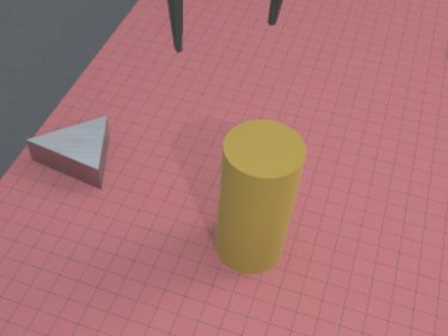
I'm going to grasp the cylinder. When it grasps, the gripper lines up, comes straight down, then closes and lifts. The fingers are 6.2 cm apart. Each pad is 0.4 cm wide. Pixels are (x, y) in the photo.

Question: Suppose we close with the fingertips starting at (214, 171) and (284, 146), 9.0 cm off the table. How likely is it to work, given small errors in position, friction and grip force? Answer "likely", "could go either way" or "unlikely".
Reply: could go either way
